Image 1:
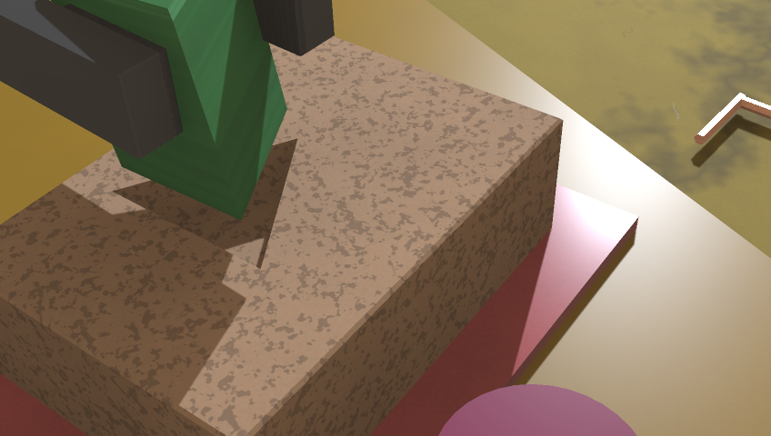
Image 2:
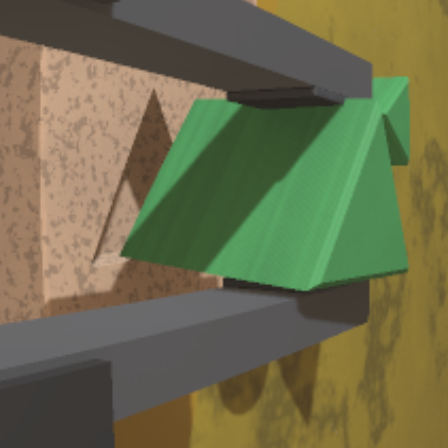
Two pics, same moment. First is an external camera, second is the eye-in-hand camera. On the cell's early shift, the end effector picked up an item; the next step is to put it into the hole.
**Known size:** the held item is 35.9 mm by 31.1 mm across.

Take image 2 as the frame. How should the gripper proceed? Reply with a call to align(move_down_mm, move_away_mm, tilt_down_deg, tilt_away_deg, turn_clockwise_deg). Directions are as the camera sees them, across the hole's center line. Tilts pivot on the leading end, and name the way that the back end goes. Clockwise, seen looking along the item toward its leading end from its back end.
align(0.0, 0.1, -4, 7, -3)
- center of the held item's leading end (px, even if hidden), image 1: (218, 167)
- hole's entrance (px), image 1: (223, 196)
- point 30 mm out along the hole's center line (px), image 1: (200, 71)
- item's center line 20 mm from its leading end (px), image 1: (188, 82)
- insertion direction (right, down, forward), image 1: [0.03, 0.75, 0.66]
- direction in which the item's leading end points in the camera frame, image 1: [0.17, 0.76, 0.62]
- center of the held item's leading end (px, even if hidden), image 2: (183, 200)
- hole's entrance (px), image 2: (154, 199)
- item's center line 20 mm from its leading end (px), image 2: (261, 209)
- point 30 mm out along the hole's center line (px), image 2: (281, 202)
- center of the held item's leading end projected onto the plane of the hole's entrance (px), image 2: (154, 200)
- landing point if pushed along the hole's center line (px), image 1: (223, 196)
